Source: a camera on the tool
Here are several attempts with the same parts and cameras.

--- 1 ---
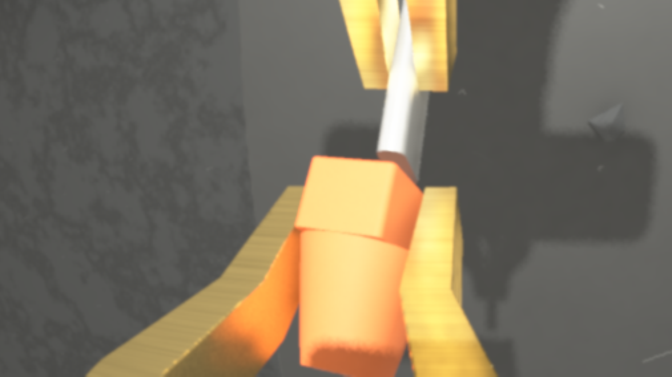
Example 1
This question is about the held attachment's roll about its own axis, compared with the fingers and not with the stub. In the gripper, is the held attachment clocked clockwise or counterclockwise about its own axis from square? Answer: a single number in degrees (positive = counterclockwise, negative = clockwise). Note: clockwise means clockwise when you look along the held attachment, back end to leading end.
9.2
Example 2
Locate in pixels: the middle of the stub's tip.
(398, 168)

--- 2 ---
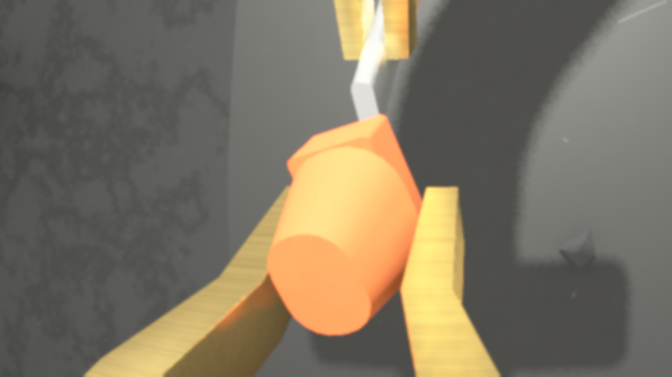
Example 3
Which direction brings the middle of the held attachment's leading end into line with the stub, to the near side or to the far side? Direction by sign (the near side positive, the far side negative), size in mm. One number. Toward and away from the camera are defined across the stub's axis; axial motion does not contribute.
-9.0
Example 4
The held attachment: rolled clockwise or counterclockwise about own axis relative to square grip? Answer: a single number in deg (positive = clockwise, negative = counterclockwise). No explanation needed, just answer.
-17.4
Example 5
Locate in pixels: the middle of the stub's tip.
(367, 110)

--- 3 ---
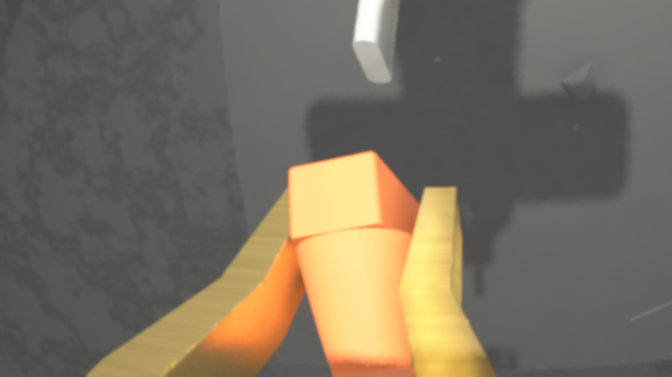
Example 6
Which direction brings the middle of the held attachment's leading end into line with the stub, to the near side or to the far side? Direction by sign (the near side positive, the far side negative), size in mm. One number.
-0.1
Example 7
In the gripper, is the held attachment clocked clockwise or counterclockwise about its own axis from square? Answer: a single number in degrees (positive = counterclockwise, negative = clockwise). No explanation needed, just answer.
6.7
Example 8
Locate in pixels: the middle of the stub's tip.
(372, 62)

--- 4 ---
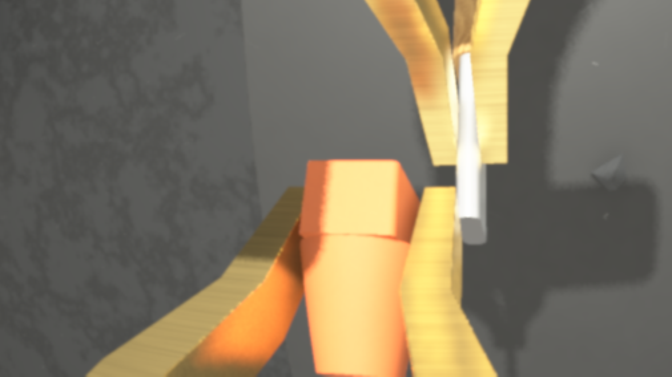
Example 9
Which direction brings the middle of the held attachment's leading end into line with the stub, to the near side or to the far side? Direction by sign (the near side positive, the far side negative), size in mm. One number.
-23.5
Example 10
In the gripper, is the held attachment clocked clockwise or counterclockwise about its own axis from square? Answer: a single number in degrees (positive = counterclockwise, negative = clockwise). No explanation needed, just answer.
0.0
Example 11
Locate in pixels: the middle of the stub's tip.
(471, 231)
